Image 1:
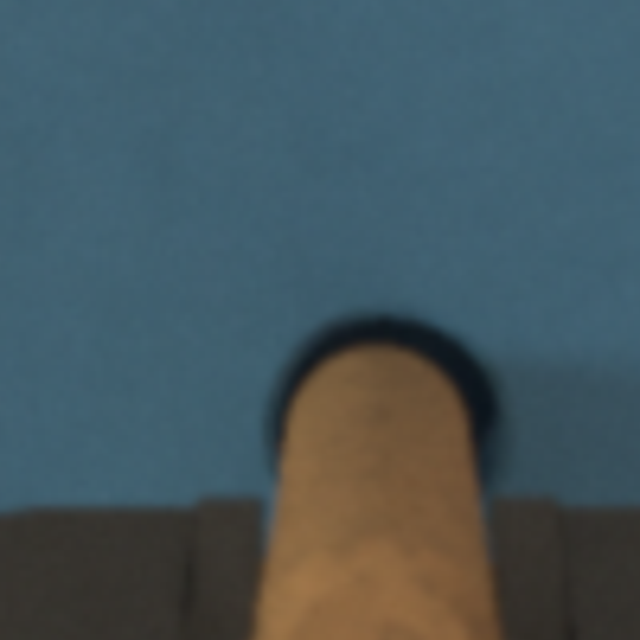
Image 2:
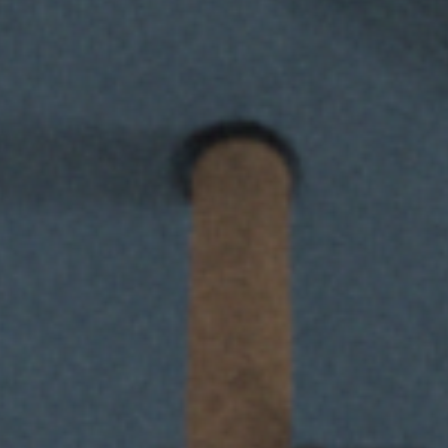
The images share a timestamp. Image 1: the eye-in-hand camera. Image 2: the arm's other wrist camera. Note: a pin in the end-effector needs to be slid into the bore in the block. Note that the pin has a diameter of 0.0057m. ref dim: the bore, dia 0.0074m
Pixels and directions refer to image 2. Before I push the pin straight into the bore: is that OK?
Yes. It's lined up and straight, so push it straight in.
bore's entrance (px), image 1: (388, 432)
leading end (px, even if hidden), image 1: (377, 436)
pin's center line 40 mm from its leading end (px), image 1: (377, 631)
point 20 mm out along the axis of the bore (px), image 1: (389, 515)
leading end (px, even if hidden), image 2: (240, 173)
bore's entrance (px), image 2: (234, 174)
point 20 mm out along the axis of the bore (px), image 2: (233, 375)
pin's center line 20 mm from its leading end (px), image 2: (239, 375)
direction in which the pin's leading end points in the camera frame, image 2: [-0.03, -0.52, 0.85]
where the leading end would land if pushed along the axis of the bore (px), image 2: (240, 172)
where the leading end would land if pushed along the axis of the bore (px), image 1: (377, 435)
